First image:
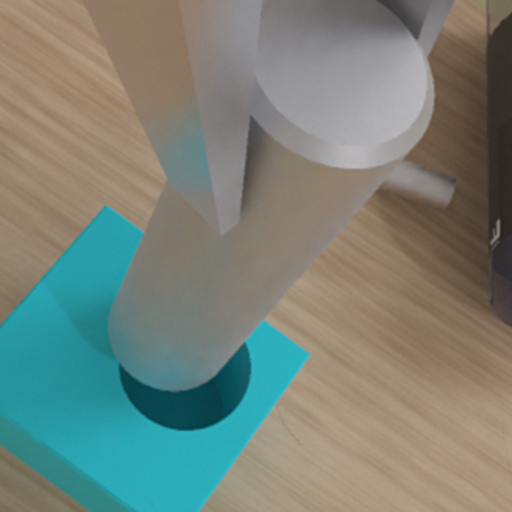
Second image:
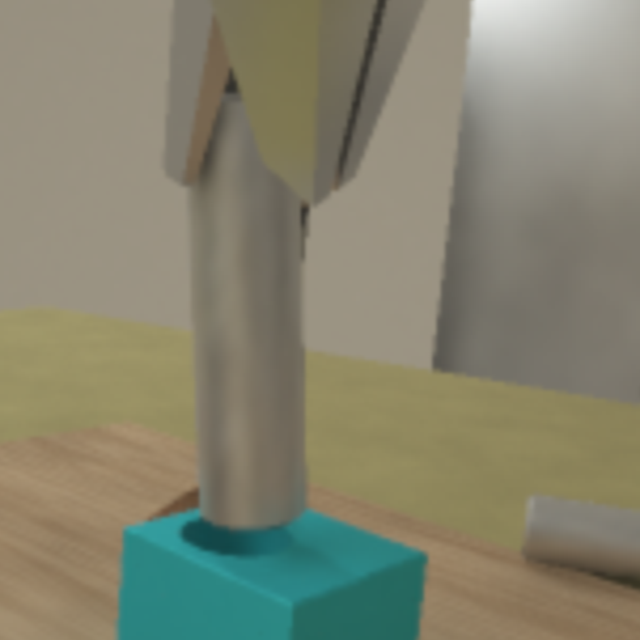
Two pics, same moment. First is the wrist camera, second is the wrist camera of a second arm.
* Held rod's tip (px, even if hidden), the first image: (169, 332)
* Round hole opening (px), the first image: (185, 365)
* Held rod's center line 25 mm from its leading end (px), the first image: (194, 292)
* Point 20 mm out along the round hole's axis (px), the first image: (196, 340)
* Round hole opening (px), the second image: (236, 534)
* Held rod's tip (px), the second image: (253, 515)
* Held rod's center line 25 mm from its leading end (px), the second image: (250, 421)
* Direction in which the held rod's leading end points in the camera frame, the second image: [0.02, 0.98, 0.19]
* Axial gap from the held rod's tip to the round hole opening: 0.78 cm
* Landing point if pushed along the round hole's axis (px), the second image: (250, 543)
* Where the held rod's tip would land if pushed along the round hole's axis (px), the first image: (165, 342)

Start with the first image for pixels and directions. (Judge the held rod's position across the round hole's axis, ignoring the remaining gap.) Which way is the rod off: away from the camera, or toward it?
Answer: away

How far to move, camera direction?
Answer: 3.3 mm toward the camera.

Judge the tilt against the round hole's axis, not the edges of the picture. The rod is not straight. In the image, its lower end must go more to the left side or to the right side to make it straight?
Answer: right

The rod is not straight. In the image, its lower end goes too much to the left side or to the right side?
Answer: left

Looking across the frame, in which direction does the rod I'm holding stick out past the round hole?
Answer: To the left.

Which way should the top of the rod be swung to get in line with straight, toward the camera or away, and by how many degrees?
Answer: Toward the camera, 4°

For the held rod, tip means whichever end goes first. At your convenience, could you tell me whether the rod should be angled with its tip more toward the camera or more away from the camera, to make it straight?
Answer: Away

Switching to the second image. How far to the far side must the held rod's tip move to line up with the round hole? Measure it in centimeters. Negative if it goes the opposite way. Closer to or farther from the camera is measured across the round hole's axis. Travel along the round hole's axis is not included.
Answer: 0.57

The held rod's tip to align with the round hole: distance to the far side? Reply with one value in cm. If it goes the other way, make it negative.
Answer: 0.57

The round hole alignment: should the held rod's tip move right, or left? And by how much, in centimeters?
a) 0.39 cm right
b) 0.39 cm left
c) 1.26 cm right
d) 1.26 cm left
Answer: b
